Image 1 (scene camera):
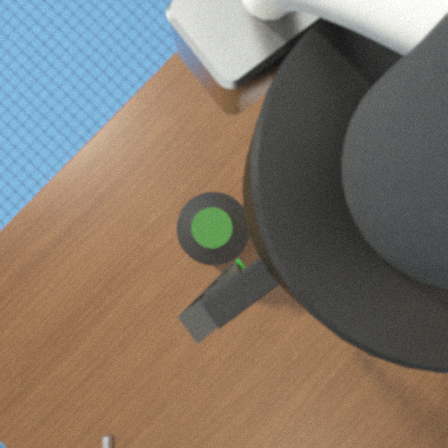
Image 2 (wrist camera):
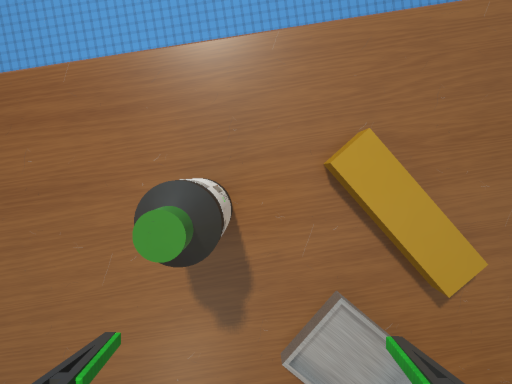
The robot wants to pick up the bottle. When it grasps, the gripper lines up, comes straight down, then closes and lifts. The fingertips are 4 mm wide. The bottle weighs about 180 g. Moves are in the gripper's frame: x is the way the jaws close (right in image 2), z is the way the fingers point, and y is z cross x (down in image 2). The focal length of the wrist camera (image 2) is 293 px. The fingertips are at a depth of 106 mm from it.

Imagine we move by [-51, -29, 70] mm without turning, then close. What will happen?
It's held firmly, and lifts cleanly.

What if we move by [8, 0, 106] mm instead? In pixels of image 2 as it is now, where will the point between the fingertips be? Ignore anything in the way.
[266, 256]

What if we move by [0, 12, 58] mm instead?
[254, 302]
